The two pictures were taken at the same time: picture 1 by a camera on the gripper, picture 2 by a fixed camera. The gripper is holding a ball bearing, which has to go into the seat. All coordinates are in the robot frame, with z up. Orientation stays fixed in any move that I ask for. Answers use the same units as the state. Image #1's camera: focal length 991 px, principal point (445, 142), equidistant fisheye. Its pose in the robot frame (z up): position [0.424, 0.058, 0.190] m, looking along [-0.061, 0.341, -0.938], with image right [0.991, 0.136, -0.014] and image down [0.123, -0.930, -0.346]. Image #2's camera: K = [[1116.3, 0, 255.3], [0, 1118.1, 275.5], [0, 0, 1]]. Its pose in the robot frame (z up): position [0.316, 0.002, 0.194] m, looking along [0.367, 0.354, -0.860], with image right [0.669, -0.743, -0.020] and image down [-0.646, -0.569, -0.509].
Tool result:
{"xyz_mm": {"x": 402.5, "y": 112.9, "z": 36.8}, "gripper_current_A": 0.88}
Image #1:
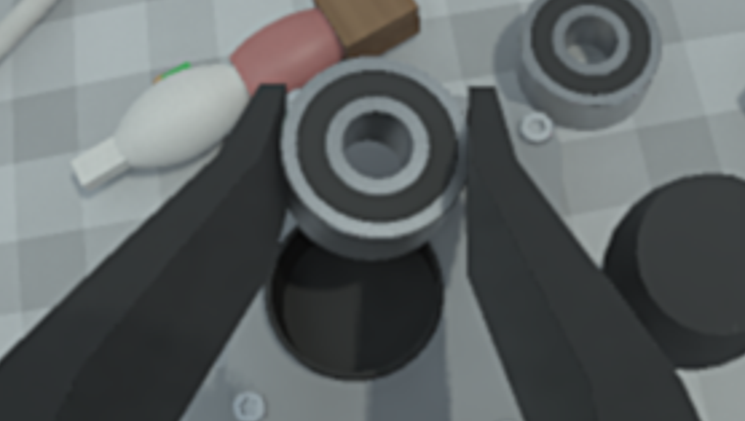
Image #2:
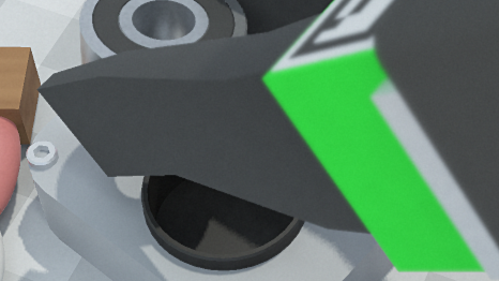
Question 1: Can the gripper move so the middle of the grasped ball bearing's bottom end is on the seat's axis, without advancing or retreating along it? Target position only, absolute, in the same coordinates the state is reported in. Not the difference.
{"x": 400.7, "y": 96.8, "z": 36.8}
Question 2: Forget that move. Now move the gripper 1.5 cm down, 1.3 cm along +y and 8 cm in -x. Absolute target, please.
{"x": 322.5, "y": 125.9, "z": 21.8}
